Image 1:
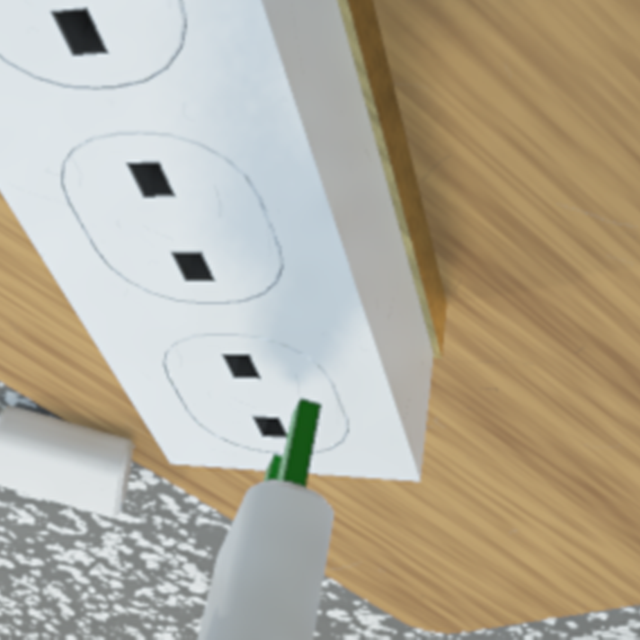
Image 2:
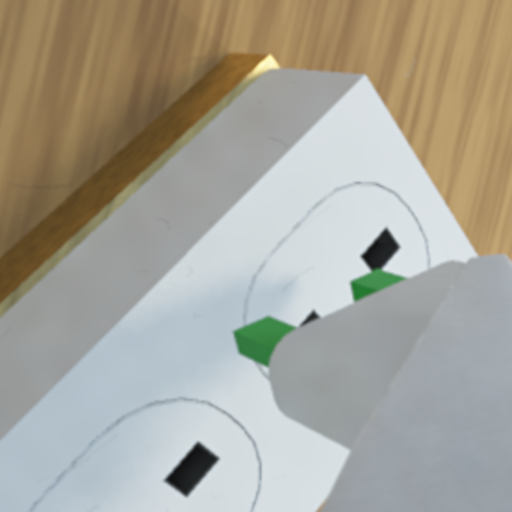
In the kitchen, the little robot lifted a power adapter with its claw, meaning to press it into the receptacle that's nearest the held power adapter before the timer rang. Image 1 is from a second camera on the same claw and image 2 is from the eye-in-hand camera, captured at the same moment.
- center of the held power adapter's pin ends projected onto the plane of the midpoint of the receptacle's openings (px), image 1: [307, 367]
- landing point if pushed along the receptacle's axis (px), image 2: [263, 290]
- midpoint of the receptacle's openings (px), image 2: [345, 292]
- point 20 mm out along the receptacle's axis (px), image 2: [414, 316]

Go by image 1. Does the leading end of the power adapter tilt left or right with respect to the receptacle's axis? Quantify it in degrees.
0°

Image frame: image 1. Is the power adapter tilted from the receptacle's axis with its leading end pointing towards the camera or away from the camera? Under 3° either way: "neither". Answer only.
neither
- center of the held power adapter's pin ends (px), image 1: [293, 435]
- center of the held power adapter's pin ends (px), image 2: [311, 308]

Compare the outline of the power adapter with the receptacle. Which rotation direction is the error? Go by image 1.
Clockwise

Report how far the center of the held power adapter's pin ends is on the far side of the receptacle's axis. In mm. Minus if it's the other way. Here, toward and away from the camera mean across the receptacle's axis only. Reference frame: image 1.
-15.5
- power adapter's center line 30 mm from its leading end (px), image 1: [257, 609]
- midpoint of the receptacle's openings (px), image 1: [256, 397]
